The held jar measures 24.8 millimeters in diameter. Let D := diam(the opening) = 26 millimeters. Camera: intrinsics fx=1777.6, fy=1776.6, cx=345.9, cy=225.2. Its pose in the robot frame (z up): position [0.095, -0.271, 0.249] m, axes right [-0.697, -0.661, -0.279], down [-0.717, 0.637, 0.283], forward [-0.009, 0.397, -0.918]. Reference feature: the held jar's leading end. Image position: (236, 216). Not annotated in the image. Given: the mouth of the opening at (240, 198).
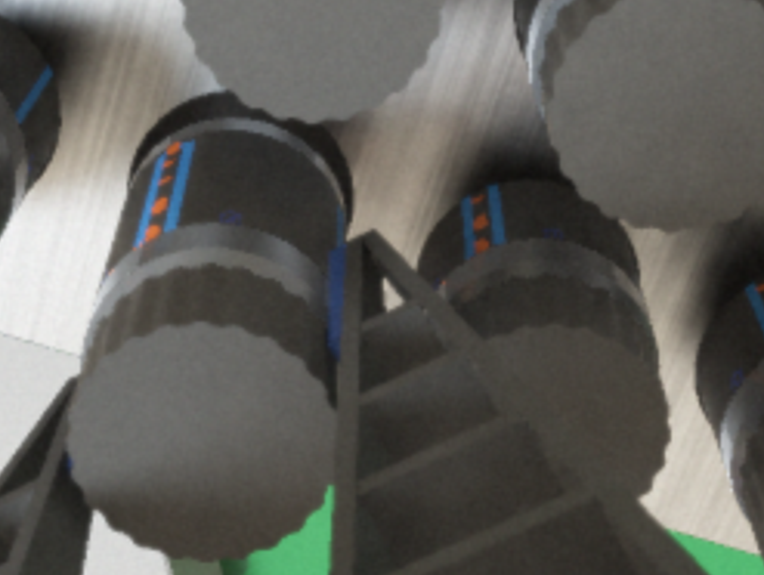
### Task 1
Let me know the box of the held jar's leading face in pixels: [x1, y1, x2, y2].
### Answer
[144, 129, 327, 299]

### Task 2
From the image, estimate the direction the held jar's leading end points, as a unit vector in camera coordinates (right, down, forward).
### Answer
[0.00, -0.38, 0.92]

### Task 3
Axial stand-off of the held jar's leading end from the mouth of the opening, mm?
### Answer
2.9 mm

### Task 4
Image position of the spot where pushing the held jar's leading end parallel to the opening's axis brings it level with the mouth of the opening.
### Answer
(238, 207)

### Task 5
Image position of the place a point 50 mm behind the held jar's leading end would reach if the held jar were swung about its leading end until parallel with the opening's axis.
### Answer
(182, 427)

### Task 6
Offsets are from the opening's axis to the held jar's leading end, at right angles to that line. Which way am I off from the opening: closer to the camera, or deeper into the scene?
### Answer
Deeper into the scene.

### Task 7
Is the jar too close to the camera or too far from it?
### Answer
Too far

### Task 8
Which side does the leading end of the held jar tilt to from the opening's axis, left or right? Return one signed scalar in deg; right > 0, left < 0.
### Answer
-2

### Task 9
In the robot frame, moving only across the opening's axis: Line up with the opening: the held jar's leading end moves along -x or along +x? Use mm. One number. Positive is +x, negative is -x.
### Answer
0.5

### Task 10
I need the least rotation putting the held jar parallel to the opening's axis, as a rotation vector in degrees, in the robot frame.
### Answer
[-1, 2, 0]

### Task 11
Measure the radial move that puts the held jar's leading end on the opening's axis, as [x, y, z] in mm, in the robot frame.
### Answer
[0.5, -0.9, 0.0]
